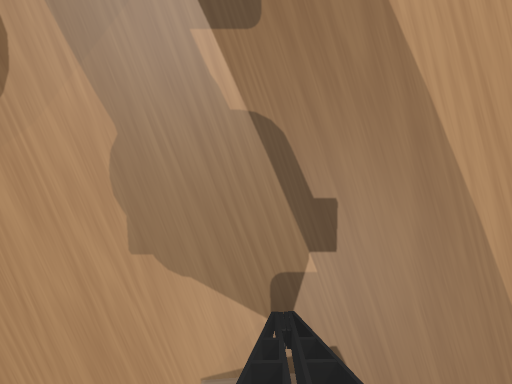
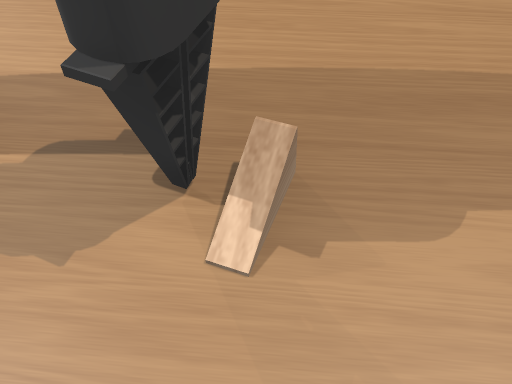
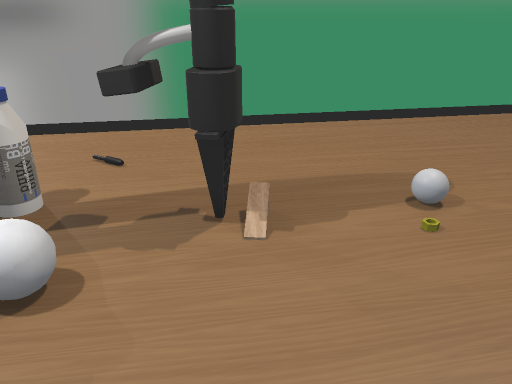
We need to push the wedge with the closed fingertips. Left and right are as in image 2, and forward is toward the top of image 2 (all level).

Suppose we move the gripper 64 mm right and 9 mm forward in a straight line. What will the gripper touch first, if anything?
The wedge
